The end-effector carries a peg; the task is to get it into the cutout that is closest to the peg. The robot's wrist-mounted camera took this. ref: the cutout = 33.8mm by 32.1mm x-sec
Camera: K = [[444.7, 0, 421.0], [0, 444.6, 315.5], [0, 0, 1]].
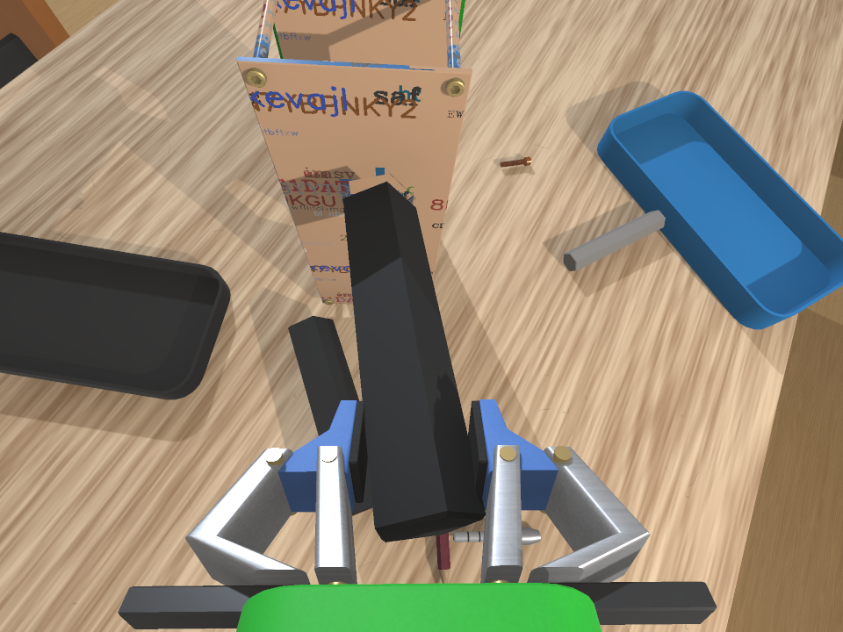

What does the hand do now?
Swing the peg's rear end 7.6 deg to the left and 12.8 deg further from the camera, pivoting on its tip. Roll it 3.2 deg clockwise, as seen from its rear end. Shift the peg 15.7 mm further from the camera. Then slide it straight in.
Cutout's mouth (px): x=378, y=197
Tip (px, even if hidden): x=377, y=210
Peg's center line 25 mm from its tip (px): x=383, y=251
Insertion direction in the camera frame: [-0.01, -0.93, 0.38]
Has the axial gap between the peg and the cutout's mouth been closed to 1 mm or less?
No
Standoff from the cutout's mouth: 19.2 mm
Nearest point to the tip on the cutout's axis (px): x=377, y=229
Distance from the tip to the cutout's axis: 15.7 mm
